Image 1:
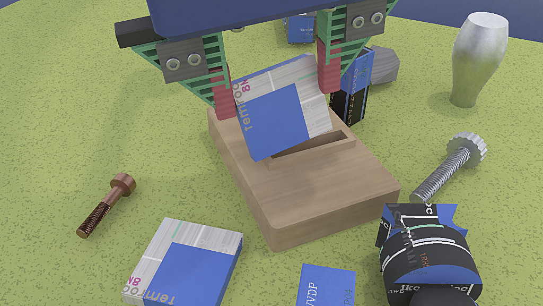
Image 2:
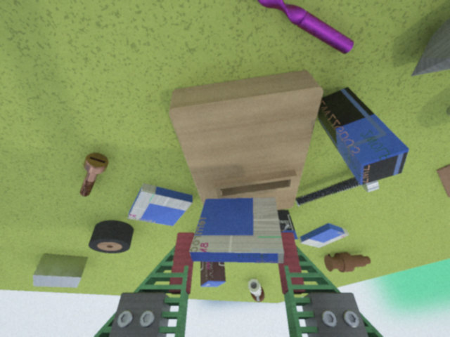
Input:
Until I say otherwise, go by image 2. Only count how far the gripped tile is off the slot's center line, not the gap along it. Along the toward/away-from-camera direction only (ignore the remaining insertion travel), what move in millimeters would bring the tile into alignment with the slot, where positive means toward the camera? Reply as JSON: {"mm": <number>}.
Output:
{"mm": 3.1}
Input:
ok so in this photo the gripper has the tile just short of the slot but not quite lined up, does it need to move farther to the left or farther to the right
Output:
farther to the right
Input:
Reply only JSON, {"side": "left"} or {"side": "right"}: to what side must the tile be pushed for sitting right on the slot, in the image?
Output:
{"side": "right"}
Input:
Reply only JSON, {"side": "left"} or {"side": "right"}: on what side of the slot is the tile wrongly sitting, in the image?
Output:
{"side": "left"}
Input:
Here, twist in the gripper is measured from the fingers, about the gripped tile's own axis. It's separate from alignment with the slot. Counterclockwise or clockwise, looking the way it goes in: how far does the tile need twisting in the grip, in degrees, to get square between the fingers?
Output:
clockwise, 6.3 degrees
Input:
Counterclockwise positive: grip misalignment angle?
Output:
+6.3°
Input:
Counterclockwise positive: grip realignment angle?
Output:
-6.3°
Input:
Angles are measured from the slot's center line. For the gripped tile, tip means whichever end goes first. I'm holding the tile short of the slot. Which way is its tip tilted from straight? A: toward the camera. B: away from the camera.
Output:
B
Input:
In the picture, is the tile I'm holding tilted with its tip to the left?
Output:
No
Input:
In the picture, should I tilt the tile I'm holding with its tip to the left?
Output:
Yes
